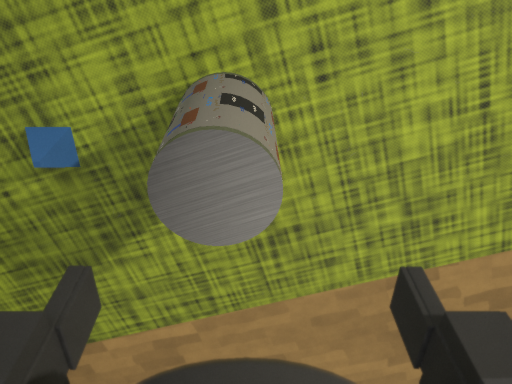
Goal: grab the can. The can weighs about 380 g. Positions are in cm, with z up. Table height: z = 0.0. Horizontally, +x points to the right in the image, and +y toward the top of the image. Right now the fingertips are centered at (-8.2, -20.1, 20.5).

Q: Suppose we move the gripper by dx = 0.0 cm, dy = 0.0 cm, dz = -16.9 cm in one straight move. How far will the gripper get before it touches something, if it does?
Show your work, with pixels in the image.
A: Path of the gripper's tip: (246, 286) to (247, 107)
Height above the table: 20.5 cm to 3.6 cm
After 9.6 cm, a finger hits the can at (156, 156).
Answer: About 9.6 cm

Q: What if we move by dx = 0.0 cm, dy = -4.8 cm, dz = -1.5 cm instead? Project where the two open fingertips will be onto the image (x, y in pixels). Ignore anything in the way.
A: (132, 346) and (362, 346)

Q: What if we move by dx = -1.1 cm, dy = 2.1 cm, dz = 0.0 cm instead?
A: (45, 233) and (370, 234)

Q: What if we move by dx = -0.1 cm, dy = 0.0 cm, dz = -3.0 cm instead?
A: (119, 229) and (366, 230)

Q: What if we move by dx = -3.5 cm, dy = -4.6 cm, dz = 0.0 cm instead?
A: (26, 378) and (278, 377)

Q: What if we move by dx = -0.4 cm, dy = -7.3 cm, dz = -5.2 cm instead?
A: (150, 319) and (331, 319)
